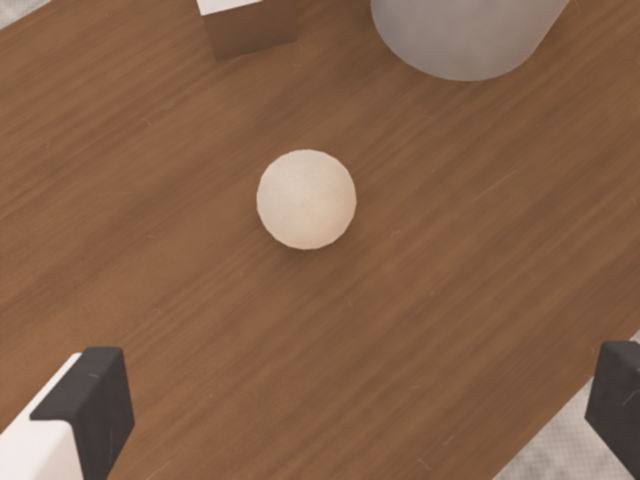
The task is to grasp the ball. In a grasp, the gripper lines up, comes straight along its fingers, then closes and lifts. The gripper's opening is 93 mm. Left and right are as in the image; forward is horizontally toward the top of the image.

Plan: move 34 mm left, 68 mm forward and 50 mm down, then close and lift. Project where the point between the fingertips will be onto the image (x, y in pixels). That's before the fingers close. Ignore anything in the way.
(245, 175)

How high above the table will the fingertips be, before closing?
24 mm

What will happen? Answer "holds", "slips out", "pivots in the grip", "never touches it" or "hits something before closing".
holds

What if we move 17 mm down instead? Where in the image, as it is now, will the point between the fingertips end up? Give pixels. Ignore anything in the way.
(355, 381)

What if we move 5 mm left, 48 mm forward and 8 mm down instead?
(334, 178)

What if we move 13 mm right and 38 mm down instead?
(394, 379)
